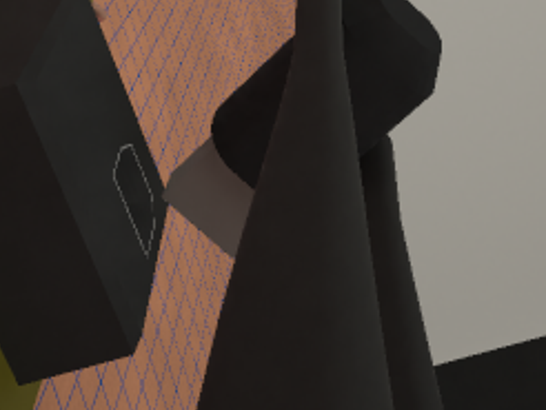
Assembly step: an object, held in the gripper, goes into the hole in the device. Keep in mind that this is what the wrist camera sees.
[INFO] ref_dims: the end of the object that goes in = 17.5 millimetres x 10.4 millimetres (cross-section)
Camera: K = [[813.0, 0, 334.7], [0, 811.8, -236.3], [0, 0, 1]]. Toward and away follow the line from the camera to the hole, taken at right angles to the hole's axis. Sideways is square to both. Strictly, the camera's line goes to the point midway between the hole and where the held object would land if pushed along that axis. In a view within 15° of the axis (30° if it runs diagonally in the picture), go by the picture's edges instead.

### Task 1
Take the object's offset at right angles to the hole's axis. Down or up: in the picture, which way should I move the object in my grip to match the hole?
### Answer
up
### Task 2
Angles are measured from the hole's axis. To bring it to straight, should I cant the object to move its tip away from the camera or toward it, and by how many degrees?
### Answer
Tip toward the camera, 25°
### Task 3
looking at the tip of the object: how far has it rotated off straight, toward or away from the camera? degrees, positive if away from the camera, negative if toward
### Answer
+25°
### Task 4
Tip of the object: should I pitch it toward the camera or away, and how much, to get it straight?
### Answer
Toward, 25°
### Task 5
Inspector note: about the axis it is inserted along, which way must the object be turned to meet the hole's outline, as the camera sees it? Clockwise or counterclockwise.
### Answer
counterclockwise
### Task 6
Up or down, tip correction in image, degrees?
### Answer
Up 21°
